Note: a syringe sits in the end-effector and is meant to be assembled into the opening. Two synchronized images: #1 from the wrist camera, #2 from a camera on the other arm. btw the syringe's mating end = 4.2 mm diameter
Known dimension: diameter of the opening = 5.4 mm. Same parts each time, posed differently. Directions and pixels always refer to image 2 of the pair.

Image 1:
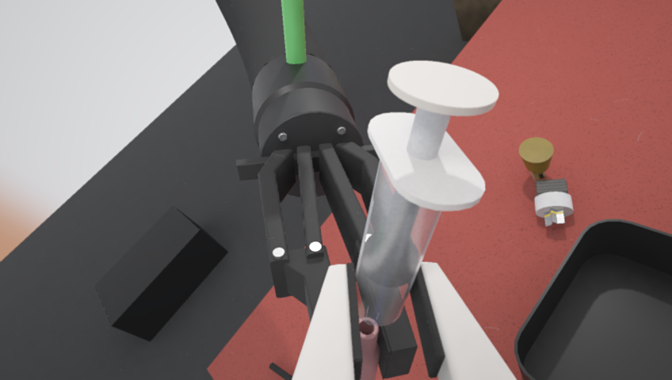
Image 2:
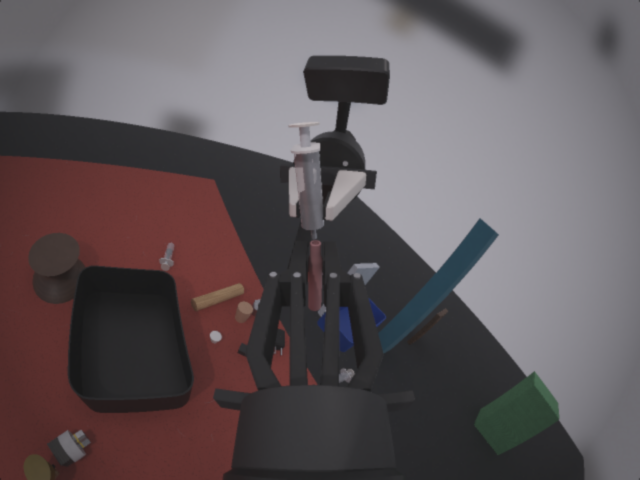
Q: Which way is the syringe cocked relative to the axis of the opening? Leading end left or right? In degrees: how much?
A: 5.1° right

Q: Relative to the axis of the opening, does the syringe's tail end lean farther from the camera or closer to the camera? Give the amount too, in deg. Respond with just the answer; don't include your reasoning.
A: 2.0° farther
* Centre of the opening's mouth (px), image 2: (315, 242)

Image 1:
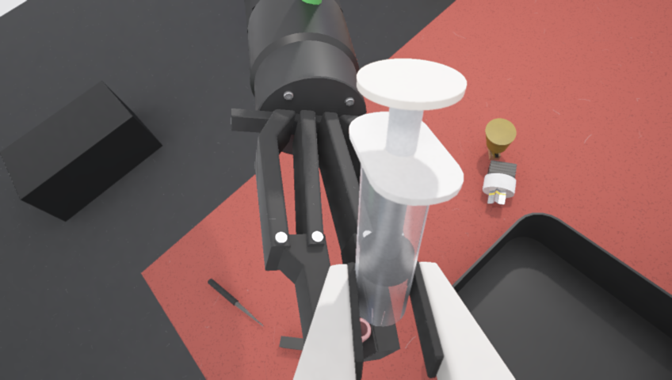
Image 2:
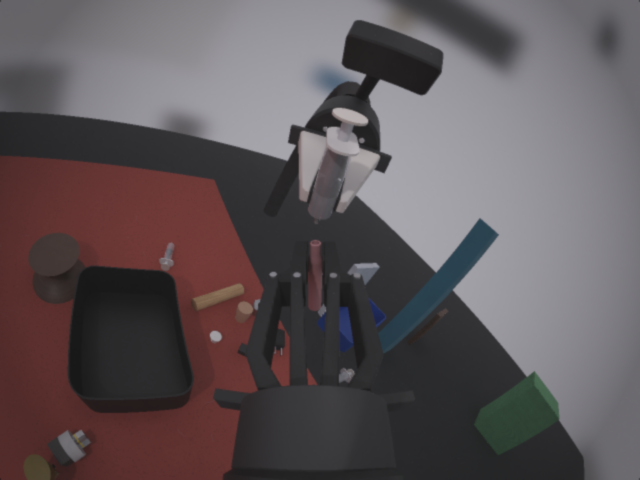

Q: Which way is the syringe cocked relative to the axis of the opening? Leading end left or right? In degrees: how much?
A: 12.0° left

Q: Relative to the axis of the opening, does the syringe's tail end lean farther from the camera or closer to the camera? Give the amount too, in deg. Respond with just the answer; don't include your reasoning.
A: 16.4° closer
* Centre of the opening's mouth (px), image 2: (315, 242)

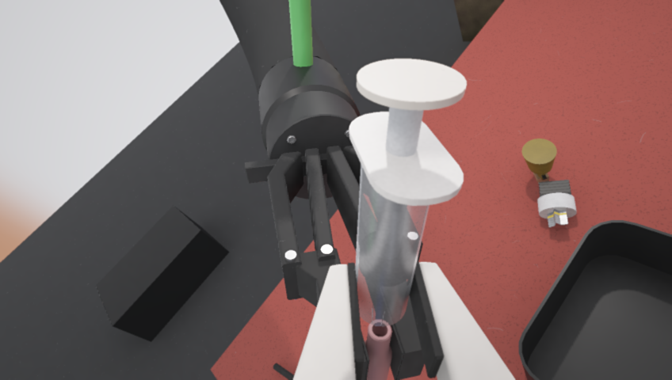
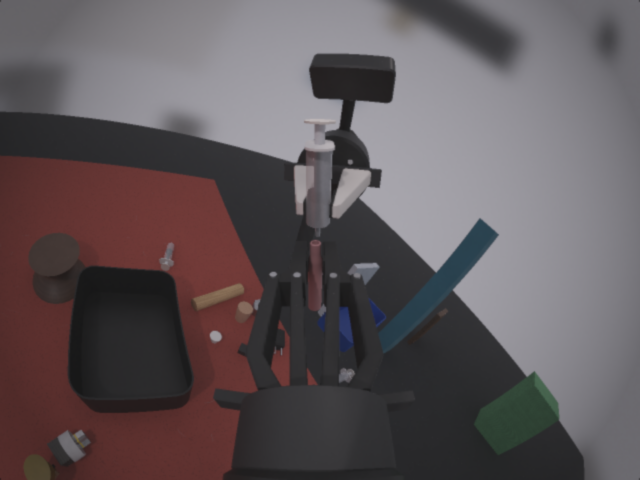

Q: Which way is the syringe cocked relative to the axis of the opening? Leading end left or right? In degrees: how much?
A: 0.0°

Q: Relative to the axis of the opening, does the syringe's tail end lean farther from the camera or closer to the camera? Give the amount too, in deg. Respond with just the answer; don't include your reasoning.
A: 0.0°
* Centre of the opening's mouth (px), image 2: (315, 242)

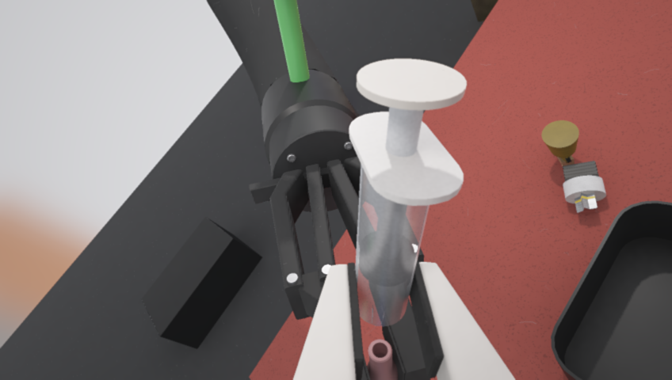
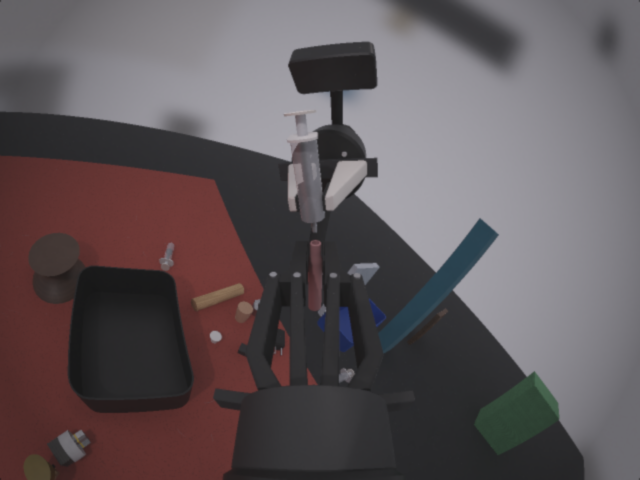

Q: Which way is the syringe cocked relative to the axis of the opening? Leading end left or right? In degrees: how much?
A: 6.9° right

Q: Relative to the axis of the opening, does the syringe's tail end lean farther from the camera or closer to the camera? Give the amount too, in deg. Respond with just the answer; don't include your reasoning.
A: 0.9° farther
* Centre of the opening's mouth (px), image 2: (315, 242)
